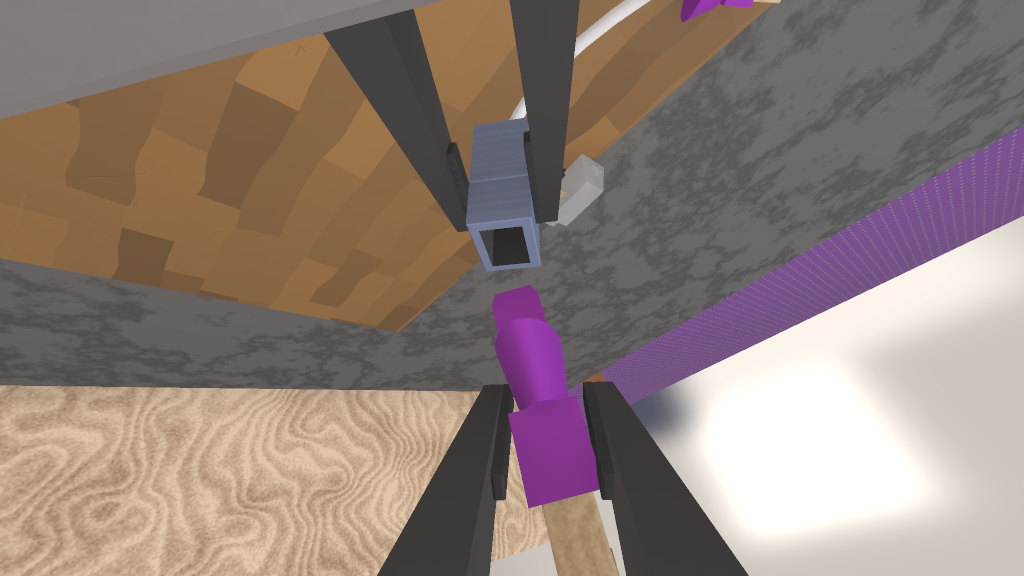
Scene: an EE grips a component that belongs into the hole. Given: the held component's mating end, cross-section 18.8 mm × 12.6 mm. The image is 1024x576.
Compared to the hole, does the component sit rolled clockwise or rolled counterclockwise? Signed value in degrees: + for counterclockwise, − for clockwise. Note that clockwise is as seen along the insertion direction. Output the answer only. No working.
0

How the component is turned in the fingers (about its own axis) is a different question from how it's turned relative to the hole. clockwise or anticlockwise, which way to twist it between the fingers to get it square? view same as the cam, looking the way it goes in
clockwise

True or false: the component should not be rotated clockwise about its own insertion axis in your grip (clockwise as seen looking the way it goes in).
False

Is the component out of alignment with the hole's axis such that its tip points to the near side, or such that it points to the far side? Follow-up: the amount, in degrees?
near side, 1 degree

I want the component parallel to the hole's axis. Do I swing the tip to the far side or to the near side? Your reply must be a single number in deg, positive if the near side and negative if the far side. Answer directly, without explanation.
-1

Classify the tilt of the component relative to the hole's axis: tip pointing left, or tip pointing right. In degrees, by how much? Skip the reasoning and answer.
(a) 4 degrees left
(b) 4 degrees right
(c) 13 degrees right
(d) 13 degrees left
d

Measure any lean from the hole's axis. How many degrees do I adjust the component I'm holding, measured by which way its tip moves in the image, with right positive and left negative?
13°

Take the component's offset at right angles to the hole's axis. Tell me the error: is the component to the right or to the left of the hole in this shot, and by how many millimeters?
To the right, 3.2 millimeters
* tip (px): (516, 301)
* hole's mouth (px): (506, 247)
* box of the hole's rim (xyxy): [478, 226, 530, 266]
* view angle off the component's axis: 63 degrees
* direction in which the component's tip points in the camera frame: [-0.22, -0.85, 0.48]
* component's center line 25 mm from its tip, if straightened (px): (517, 387)
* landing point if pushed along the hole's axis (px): (516, 247)
